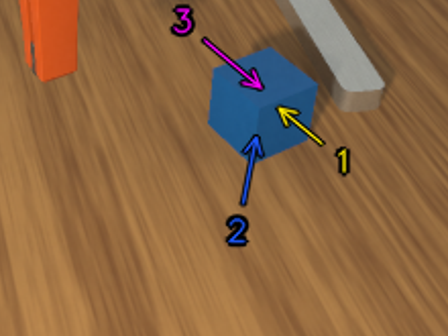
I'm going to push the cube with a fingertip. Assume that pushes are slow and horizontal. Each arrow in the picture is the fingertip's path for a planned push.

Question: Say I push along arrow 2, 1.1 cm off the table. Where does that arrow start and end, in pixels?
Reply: From (243, 203) to (256, 137)

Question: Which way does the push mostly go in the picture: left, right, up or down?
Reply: up

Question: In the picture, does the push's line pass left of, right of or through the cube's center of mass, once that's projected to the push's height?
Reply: Through it

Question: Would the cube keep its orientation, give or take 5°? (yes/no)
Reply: yes
